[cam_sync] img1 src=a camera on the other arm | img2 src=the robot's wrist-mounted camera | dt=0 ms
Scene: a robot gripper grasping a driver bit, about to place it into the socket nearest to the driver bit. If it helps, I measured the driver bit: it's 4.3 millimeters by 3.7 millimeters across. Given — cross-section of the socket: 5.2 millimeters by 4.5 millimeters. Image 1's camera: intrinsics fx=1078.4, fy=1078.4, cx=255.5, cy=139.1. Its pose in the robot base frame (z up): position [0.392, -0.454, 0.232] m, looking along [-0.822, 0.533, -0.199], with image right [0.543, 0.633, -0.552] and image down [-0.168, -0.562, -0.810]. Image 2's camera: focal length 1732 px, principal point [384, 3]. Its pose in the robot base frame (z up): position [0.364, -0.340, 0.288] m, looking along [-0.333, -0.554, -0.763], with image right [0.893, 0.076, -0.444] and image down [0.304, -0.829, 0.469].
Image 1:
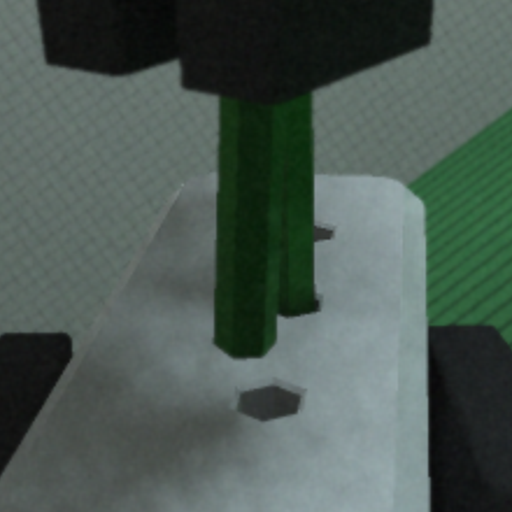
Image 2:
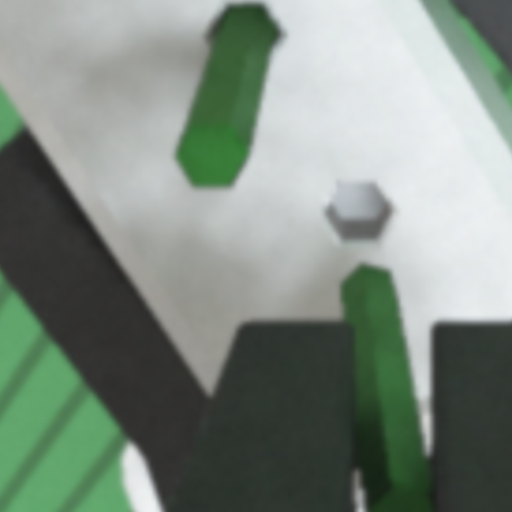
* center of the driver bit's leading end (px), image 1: [244, 346]
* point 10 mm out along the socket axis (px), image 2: [358, 265]

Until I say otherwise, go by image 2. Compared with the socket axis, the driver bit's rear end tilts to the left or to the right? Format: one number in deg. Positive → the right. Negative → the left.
2.9

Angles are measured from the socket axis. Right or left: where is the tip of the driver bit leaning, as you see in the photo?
left
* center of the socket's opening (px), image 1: [268, 398]
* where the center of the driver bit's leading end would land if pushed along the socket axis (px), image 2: [368, 257]
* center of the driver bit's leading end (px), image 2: [368, 289]
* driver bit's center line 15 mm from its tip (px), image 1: [251, 138]

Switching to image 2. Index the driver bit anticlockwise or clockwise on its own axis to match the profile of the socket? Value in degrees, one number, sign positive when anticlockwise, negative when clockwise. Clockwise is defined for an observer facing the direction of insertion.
16.2

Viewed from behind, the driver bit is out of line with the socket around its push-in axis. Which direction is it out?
Clockwise
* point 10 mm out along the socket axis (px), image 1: [265, 273]
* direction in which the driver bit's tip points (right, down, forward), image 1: [-0.03, 0.95, 0.32]
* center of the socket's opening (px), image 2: [358, 214]

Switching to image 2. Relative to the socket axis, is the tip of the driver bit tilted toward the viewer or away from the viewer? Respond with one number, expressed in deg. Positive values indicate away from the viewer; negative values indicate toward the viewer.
1.7

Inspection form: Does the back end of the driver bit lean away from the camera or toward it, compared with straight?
The back end leans 1.7° toward the camera.
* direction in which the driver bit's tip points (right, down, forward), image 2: [-0.06, -0.20, 0.98]
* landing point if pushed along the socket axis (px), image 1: [247, 422]

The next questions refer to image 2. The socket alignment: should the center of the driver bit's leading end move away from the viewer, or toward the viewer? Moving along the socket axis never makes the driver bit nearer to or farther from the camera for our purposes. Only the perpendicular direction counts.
toward

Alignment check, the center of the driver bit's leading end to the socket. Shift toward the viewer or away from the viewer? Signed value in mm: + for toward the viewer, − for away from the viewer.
3.3
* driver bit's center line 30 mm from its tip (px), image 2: [398, 494]
